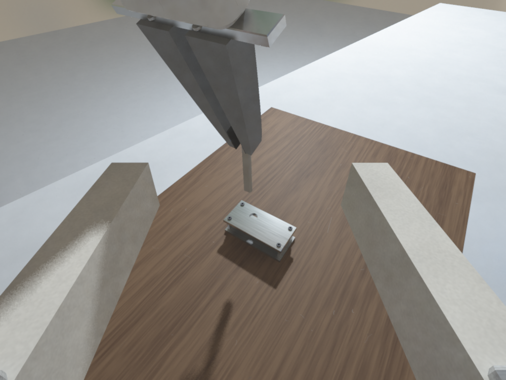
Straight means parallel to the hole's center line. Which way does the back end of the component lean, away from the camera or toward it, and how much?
Away from the camera, 11 degrees.
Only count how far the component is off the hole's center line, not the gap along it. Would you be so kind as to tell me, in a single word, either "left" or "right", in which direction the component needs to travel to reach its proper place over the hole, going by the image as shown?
right
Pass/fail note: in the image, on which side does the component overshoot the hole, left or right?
Left
